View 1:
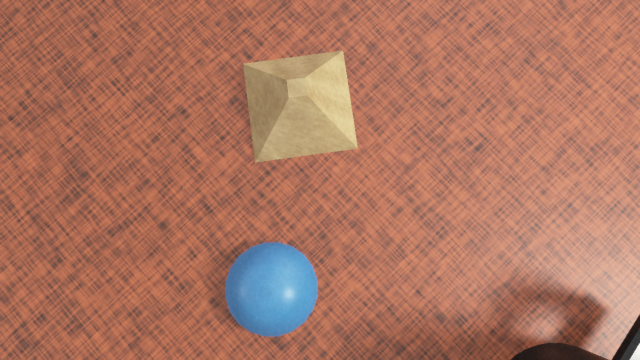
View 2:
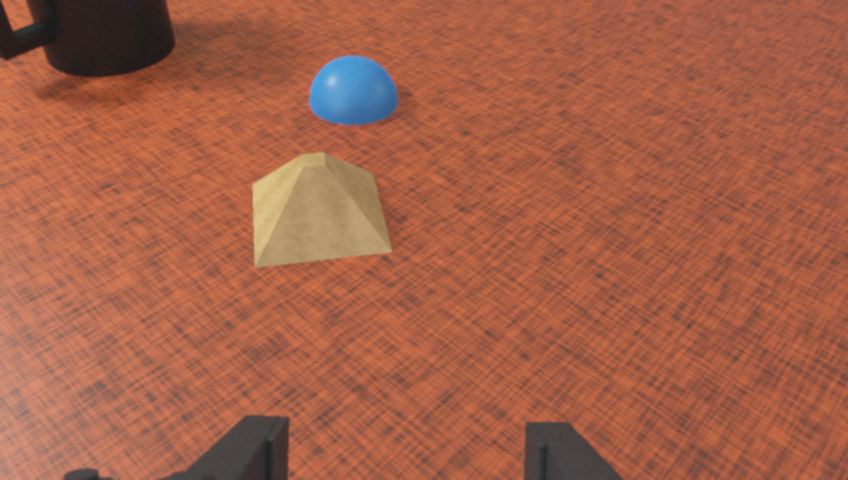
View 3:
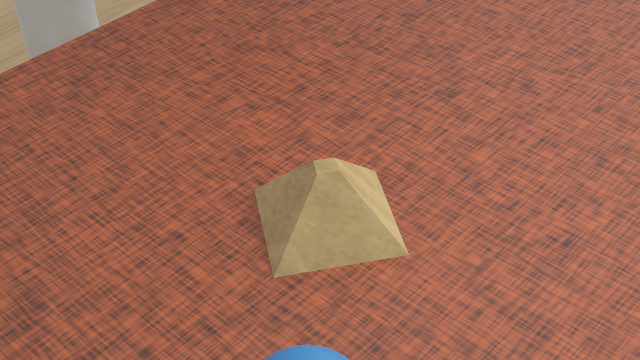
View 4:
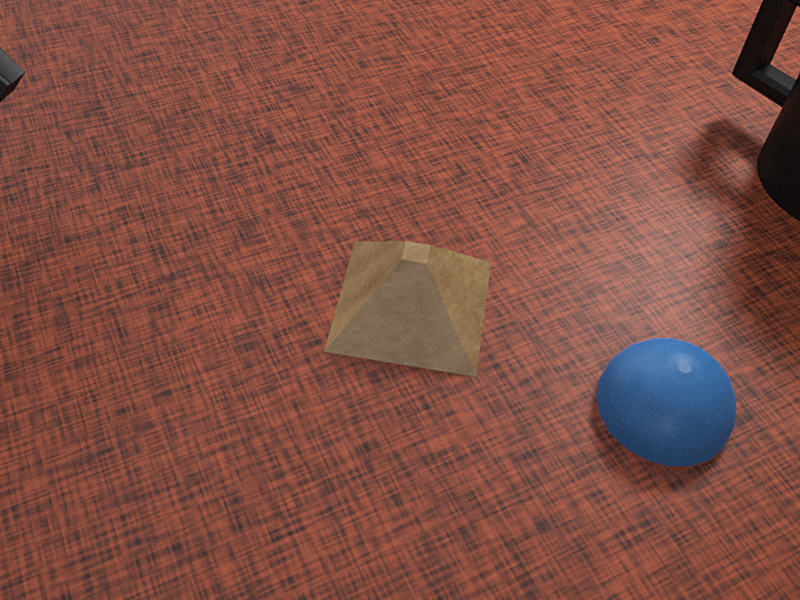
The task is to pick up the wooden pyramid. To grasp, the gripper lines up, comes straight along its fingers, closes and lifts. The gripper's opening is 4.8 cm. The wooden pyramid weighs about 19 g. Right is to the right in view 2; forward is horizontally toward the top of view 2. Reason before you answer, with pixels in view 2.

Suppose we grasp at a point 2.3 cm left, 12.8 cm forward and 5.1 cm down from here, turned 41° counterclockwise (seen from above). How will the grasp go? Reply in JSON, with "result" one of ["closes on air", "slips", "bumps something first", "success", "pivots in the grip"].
Open fingertips: [301, 254] and [400, 204]
Their height above the table: 0.7 cm
Way in: clear.
The fingers overlap it by 0.6 cm from their tips.
They meet a corner or a slope.
That's too steep for friction to hold.
Answer: {"result": "slips"}
